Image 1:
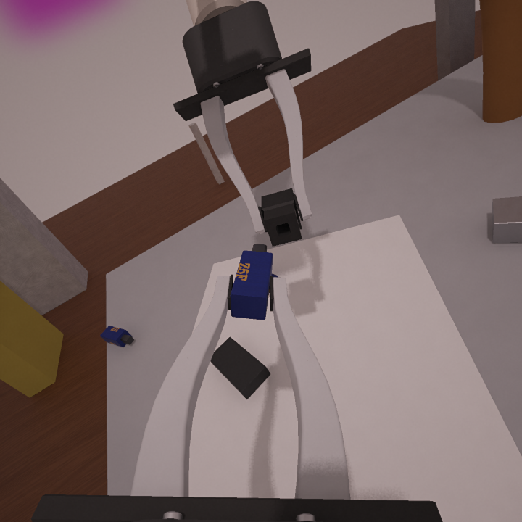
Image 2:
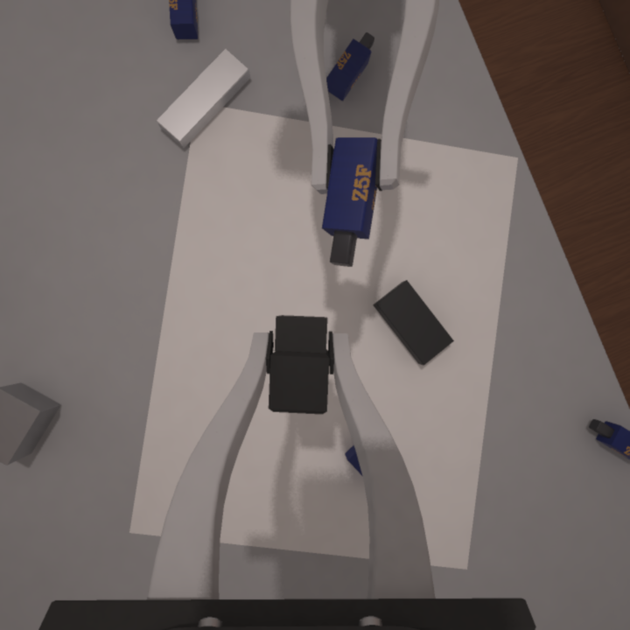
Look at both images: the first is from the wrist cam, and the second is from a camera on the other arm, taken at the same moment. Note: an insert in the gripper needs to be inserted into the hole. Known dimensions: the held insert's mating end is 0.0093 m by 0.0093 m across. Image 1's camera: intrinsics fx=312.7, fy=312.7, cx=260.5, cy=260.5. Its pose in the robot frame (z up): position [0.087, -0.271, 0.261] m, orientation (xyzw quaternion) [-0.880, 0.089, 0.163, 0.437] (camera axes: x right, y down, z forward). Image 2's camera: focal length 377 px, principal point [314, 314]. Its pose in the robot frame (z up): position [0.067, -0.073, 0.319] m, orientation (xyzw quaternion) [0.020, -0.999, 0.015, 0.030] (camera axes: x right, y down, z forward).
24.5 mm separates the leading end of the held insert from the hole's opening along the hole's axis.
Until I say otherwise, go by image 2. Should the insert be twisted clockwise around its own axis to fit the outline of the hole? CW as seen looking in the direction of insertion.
No

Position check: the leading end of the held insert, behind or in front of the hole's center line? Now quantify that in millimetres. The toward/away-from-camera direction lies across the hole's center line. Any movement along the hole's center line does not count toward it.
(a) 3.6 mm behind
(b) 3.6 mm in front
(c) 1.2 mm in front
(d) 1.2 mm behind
b

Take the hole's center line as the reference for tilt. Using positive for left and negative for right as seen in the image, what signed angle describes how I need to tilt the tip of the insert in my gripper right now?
-6.5°

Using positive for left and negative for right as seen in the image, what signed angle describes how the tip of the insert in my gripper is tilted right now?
6.5°
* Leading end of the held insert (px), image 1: [260, 249]
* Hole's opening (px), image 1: [283, 229]
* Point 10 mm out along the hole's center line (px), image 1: [284, 236]
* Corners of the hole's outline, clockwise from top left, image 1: [275, 225], [288, 222], [291, 233], [278, 237]
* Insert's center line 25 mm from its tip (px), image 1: [255, 273]
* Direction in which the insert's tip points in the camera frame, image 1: [0.11, -0.59, 0.80]
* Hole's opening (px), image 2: [303, 316]
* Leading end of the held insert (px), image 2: [341, 264]
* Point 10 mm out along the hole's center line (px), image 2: [304, 295]
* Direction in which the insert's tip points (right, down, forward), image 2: [-0.15, 0.99, 0.02]
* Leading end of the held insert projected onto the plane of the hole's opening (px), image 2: [338, 318]
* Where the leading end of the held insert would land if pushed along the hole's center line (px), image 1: [260, 231]
